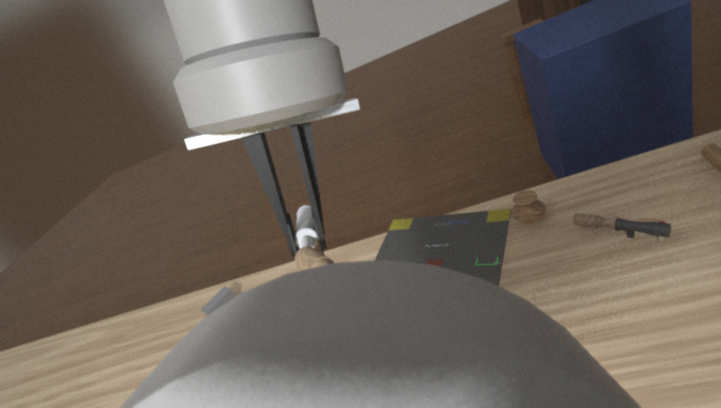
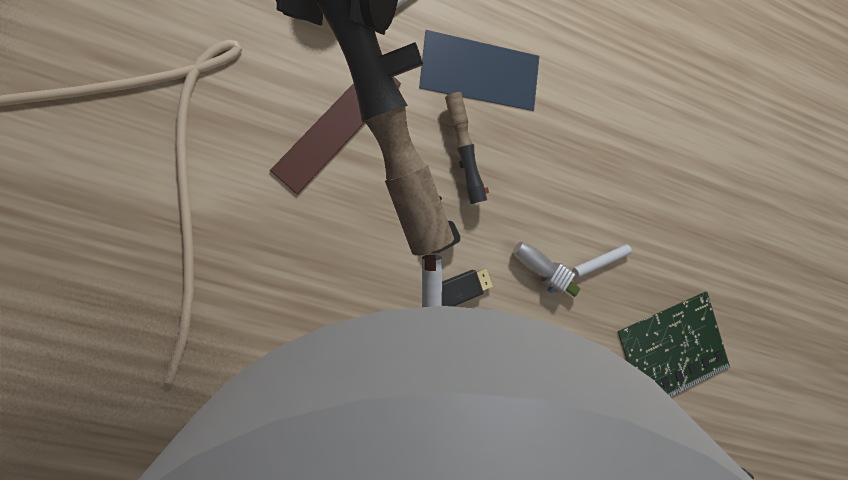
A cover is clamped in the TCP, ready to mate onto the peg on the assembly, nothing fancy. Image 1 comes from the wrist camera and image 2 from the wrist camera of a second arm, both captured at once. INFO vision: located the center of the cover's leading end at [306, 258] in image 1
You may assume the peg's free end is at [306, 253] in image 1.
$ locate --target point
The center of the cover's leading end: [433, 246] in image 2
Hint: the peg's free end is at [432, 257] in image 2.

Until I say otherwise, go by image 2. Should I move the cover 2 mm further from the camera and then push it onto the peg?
No. That move goes the wrong way. Tilt the cover's tail end 20° to the right and 3° nearer to the camera, pivoting on its leading end. Shift the cover 2 mm nearer to the camera. Then guide it straight on.
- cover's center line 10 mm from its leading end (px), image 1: [313, 263]
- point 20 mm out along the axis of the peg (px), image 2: [432, 184]
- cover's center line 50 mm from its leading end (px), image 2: [366, 64]
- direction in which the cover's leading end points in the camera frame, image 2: [0.34, 0.92, 0.21]
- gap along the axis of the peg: 3 mm
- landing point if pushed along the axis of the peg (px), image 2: [433, 255]
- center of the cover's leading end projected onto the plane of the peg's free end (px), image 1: [306, 256]
